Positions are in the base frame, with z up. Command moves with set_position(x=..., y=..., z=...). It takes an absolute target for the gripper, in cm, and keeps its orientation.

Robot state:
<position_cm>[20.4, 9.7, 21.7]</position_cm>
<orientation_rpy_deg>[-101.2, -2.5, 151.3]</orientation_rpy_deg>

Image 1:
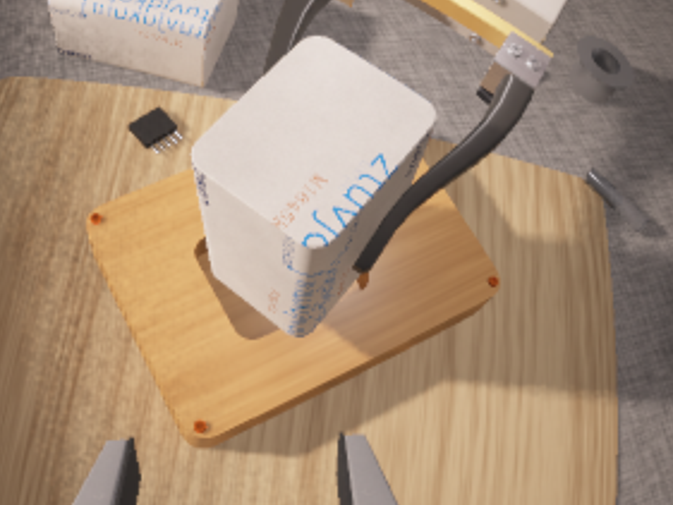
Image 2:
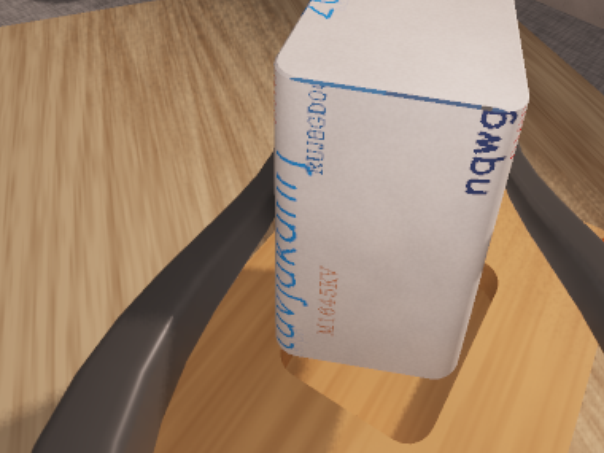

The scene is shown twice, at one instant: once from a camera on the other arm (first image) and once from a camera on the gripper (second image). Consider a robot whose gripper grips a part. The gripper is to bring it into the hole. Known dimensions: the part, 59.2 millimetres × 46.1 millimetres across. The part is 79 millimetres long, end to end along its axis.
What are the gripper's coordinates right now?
[20.4, 9.7, 21.7]
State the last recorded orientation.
[-101.2, -2.5, 151.3]
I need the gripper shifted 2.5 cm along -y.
set_position(x=20.4, y=7.2, z=21.7)
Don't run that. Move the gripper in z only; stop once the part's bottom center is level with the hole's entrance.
set_position(x=20.4, y=9.7, z=19.6)
